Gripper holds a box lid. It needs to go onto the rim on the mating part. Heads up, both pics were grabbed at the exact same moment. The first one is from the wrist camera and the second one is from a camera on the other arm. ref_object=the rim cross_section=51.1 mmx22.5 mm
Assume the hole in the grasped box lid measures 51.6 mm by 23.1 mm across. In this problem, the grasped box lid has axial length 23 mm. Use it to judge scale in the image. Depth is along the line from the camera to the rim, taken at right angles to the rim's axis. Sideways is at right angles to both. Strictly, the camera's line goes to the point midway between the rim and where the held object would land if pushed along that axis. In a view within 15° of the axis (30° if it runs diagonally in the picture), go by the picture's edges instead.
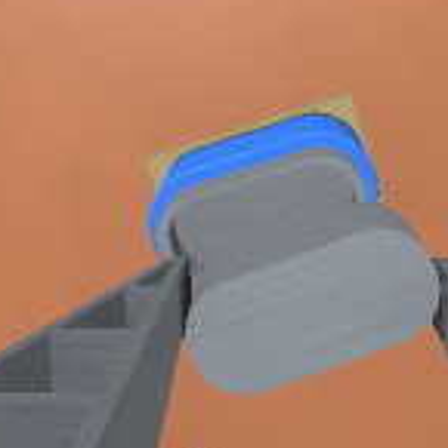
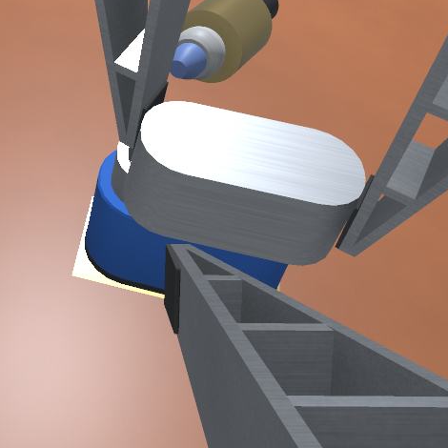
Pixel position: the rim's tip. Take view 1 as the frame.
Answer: (262, 221)
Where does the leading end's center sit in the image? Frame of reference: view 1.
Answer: (306, 277)
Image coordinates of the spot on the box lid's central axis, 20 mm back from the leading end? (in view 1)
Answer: (311, 308)
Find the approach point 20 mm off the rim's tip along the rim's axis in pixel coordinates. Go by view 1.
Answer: (261, 248)
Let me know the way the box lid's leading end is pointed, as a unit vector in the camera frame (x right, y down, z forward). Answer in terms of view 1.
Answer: [-0.01, -0.14, 0.99]
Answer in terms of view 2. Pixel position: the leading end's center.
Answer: (226, 212)
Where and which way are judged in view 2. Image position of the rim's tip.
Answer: (209, 167)
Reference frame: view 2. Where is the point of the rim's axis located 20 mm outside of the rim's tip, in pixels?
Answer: (227, 114)
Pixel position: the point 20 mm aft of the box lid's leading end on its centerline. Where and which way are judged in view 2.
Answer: (248, 159)
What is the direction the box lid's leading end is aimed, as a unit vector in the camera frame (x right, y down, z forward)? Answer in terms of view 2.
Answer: [-0.12, 0.73, 0.67]
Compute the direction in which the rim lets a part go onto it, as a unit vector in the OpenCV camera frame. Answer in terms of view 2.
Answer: [-0.08, 0.72, 0.69]
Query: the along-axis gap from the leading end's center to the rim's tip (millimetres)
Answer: 1.3 mm
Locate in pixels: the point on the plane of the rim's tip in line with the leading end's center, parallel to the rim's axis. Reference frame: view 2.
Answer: (225, 215)
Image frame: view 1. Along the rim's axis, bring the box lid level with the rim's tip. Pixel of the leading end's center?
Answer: (306, 275)
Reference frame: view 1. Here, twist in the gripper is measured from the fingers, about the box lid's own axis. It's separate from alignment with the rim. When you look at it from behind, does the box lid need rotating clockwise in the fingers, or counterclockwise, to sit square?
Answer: clockwise
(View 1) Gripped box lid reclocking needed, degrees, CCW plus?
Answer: -21°
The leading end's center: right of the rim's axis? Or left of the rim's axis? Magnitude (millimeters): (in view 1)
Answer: Right, 9.8 mm
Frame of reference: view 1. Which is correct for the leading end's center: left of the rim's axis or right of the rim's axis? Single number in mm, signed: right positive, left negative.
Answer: +9.8
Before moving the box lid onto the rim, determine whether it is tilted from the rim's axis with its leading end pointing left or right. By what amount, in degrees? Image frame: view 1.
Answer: Left, 1 deg
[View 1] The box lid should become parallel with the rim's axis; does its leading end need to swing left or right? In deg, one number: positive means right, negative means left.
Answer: +1
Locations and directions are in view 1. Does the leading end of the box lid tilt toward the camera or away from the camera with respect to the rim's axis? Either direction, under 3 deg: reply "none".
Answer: none
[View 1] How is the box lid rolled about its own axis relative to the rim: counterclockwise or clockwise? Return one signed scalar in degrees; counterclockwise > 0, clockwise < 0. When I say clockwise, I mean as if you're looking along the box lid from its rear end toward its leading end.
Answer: +3
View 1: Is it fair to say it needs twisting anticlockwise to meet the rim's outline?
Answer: No
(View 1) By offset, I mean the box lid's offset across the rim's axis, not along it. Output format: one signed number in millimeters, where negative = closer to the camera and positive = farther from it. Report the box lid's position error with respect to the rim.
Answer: 13.8
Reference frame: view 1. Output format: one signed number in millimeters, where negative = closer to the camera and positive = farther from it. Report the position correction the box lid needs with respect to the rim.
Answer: -13.8
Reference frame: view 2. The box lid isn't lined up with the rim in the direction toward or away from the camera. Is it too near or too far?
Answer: Too near
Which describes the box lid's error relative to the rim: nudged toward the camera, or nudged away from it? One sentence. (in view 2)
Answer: It's nudged toward the camera.
